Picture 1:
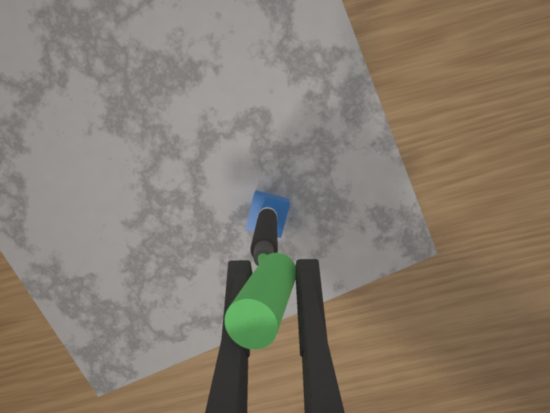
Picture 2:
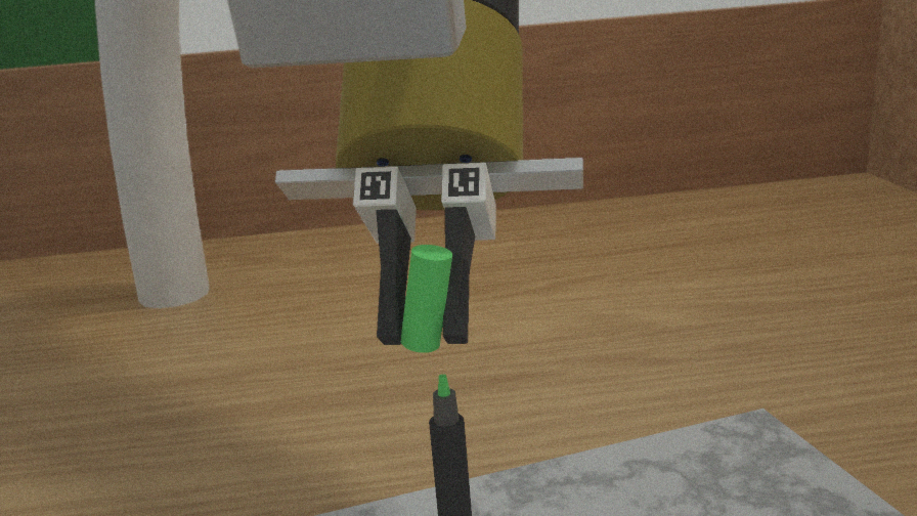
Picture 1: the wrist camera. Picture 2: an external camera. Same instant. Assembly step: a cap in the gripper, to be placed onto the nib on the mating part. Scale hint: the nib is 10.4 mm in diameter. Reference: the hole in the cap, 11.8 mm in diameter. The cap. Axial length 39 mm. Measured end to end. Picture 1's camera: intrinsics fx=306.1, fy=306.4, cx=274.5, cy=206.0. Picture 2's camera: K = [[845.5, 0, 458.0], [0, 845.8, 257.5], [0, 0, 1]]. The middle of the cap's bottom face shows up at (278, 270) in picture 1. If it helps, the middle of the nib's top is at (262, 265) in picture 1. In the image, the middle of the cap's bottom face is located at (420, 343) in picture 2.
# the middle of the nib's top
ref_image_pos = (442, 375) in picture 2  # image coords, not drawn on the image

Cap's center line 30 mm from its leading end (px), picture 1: (258, 308)
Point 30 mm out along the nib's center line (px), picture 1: (259, 296)
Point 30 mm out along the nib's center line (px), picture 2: (436, 307)
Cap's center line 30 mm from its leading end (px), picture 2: (429, 273)
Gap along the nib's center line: 16 mm
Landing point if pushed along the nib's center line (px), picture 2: (423, 380)
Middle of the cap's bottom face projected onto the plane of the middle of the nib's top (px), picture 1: (277, 256)
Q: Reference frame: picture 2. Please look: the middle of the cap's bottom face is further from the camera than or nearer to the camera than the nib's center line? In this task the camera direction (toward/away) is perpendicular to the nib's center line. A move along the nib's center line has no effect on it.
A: Nearer
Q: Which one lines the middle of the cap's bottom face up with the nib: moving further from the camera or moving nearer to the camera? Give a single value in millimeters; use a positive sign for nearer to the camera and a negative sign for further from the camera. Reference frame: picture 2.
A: -3
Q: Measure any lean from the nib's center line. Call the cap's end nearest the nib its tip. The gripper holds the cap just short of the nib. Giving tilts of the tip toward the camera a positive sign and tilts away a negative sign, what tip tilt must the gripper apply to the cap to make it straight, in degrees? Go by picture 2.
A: +3°
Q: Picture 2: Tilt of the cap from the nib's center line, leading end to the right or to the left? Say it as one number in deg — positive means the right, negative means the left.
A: -12
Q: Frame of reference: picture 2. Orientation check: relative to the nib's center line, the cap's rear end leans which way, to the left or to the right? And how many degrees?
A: Right, 12°
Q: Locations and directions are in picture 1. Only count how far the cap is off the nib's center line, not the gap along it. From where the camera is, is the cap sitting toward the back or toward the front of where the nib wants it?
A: front
